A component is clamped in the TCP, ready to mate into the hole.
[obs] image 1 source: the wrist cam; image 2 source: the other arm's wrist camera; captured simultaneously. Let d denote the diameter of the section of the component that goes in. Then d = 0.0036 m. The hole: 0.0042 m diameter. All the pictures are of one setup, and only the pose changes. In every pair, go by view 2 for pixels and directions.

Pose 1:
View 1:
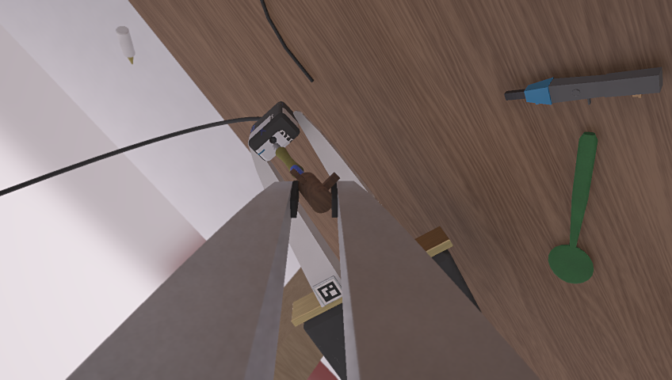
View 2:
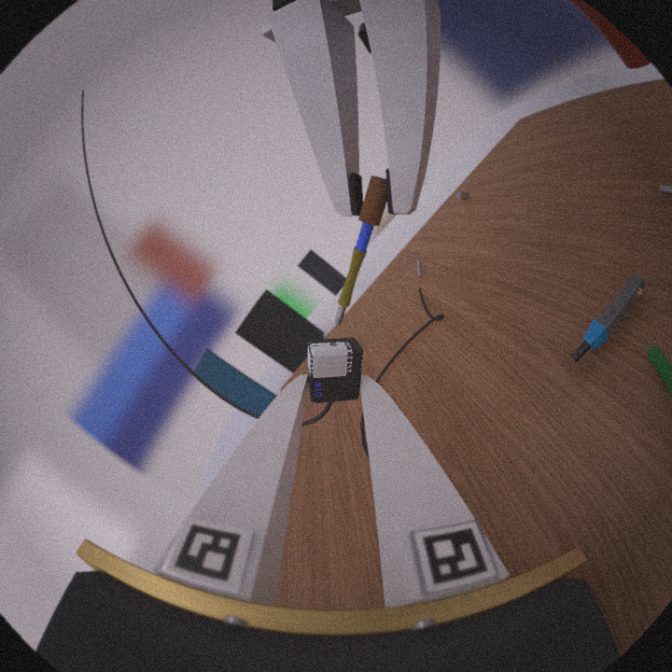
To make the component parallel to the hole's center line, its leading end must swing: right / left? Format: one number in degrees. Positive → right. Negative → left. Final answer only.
12.8
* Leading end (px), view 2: (337, 323)
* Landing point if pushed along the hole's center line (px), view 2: (336, 344)

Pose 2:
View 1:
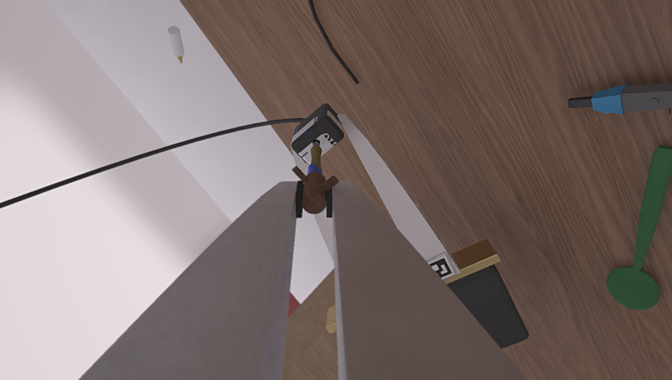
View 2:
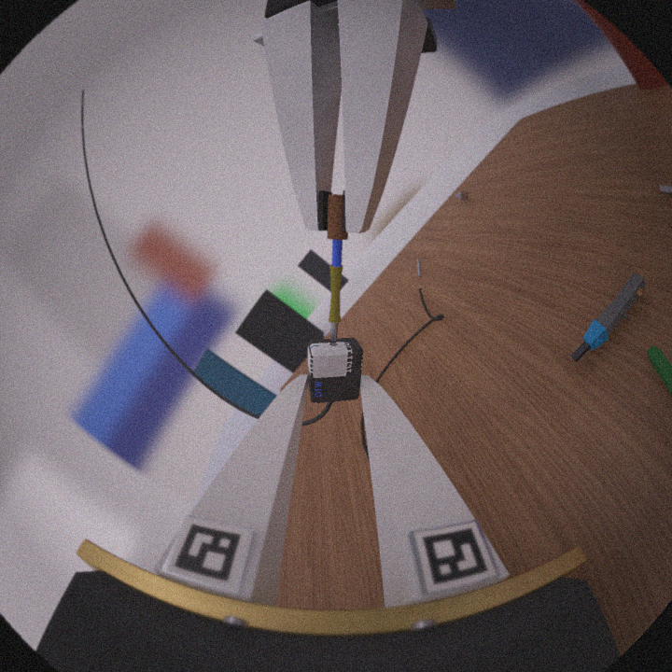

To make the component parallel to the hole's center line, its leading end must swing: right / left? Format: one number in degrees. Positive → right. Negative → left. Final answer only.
0.0
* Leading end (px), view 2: (333, 340)
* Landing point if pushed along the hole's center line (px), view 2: (333, 344)

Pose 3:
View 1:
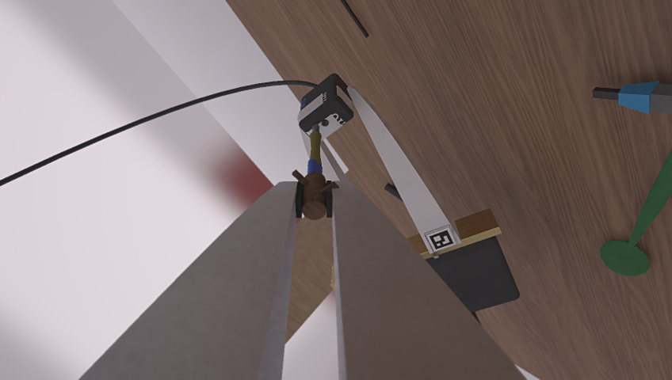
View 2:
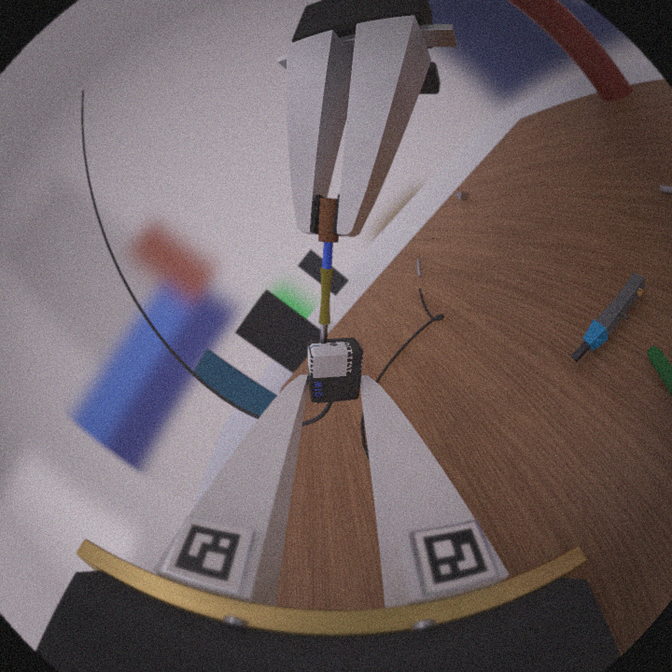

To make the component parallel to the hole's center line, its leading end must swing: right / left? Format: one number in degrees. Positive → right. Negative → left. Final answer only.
1.3
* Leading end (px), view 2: (323, 342)
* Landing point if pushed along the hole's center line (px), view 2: (323, 343)

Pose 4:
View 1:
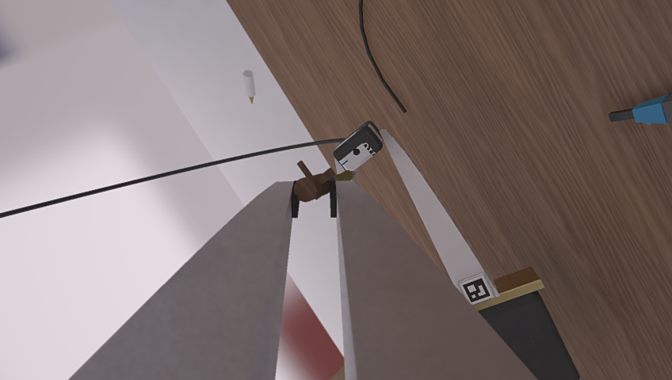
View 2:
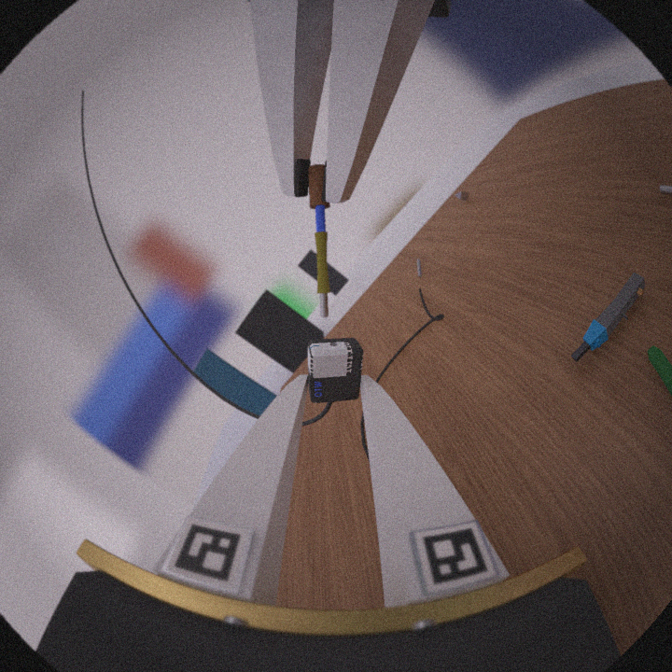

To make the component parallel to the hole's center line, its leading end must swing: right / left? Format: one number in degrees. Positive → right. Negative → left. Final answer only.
-4.1
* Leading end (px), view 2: (324, 317)
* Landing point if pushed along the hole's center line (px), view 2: (324, 350)

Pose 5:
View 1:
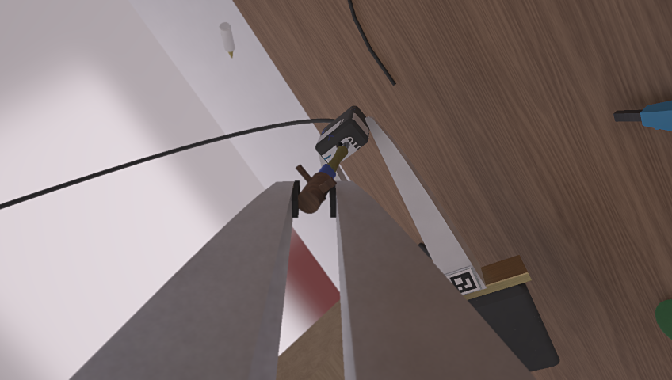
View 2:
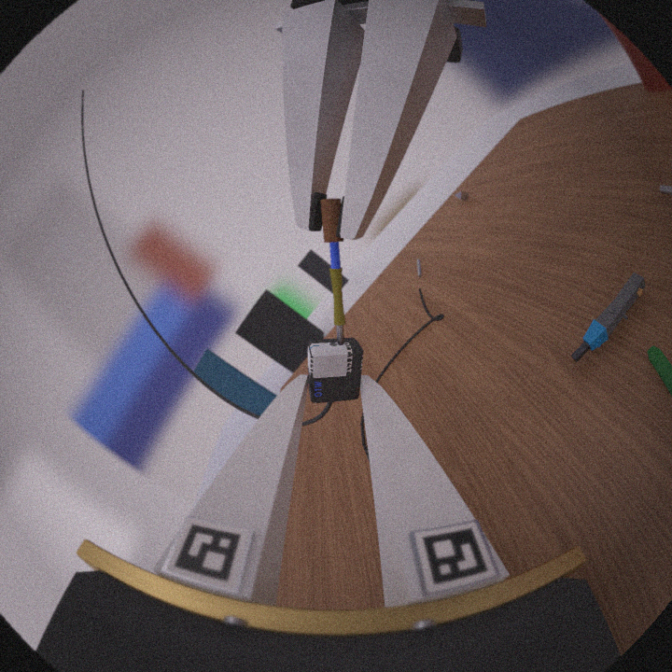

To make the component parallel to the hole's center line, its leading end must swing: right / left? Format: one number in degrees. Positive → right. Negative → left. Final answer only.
-6.1
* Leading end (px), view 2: (341, 344)
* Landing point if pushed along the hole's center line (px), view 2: (341, 345)

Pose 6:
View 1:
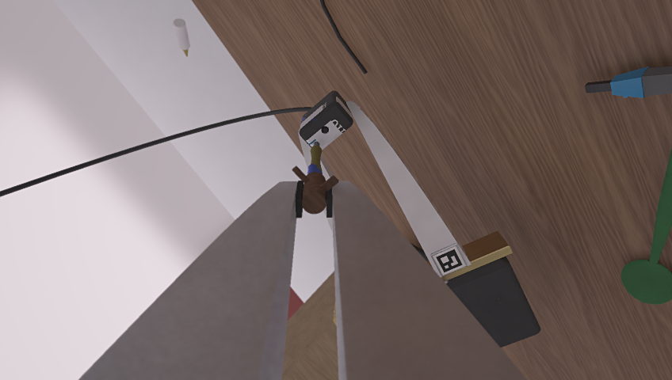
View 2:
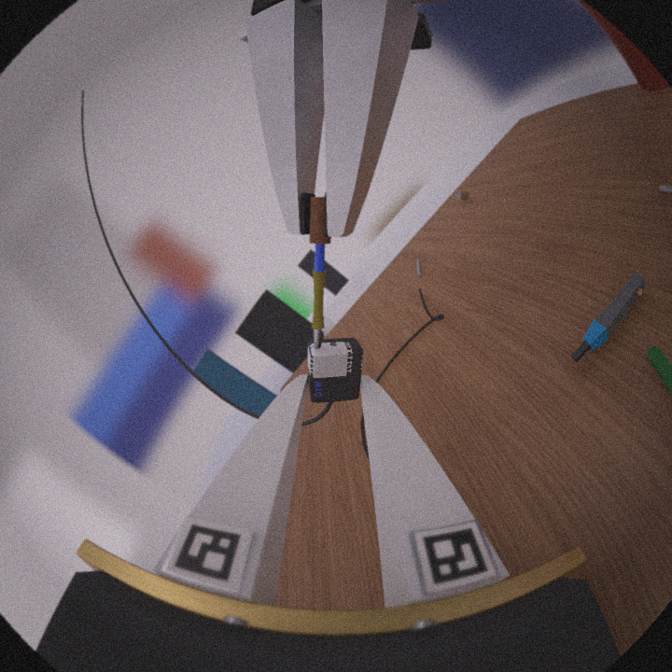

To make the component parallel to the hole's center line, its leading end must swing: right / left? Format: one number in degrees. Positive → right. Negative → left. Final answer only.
0.6
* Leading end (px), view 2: (317, 347)
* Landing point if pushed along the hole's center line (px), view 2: (317, 347)
